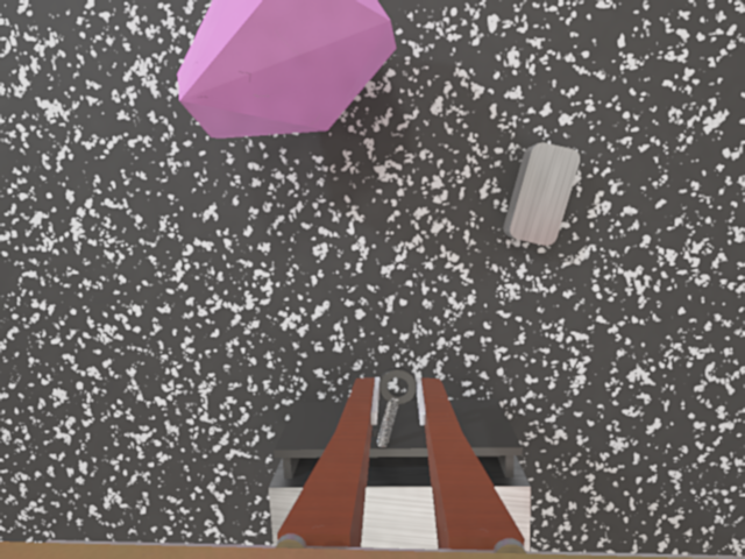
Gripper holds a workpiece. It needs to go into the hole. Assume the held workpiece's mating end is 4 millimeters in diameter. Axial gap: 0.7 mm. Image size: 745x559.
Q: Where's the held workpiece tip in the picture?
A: (381, 444)

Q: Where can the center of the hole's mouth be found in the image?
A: (374, 433)

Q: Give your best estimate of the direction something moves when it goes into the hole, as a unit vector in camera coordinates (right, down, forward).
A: [0.04, 0.98, 0.18]

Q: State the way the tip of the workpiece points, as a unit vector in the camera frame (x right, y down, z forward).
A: [-0.23, 0.94, 0.26]

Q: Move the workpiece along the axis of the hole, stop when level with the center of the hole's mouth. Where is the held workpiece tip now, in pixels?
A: (382, 445)

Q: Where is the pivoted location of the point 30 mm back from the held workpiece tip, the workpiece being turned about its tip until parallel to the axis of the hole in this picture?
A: (378, 366)

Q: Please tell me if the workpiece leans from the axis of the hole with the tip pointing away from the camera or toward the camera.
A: Away

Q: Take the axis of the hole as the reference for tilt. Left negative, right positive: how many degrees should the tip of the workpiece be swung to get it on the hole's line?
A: 16°

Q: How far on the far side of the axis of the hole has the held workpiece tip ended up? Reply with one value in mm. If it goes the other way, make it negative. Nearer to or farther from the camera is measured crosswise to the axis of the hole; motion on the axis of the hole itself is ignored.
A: -10

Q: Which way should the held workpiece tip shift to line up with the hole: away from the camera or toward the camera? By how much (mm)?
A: Away, 10 mm

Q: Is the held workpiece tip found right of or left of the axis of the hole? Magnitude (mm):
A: Right, 3 mm
